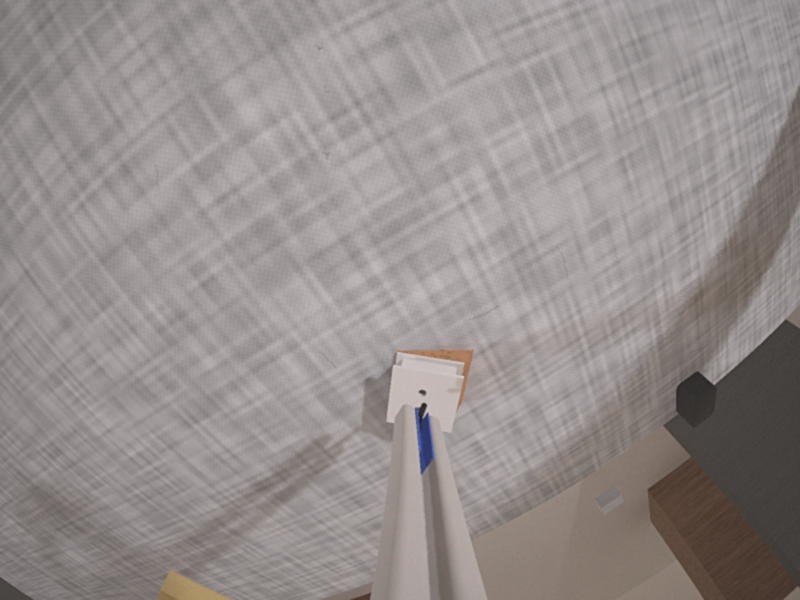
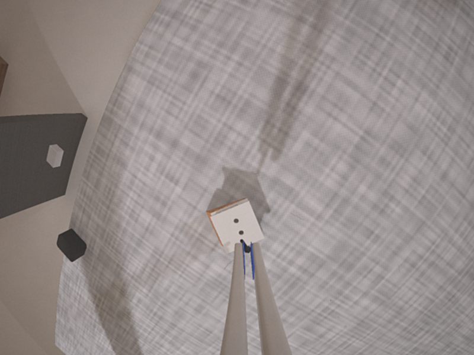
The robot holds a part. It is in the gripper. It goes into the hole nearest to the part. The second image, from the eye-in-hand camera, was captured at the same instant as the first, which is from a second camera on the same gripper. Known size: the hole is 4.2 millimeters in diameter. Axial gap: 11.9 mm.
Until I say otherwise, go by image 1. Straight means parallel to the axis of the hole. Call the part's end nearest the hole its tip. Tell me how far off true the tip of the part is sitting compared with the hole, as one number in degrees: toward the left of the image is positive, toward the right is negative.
-7°
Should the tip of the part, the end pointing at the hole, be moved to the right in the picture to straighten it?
No
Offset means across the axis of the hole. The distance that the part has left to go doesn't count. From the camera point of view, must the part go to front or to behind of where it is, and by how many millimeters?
To behind, 2 mm
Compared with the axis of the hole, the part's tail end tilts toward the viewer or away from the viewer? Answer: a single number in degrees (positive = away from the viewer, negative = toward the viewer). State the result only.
-3
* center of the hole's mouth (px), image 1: [422, 393]
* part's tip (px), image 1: [424, 405]
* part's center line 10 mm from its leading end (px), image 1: [419, 417]
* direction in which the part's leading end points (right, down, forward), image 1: [0.26, -0.31, 0.91]
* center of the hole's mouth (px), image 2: [241, 232]
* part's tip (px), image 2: [241, 240]
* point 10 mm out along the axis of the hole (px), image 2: [242, 236]
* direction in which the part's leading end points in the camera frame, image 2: [-0.19, -0.08, 0.98]
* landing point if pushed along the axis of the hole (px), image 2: [240, 236]
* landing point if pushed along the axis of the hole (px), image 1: [426, 390]
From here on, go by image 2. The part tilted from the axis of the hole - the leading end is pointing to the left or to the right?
left
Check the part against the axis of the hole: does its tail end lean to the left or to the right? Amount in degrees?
right, 7°
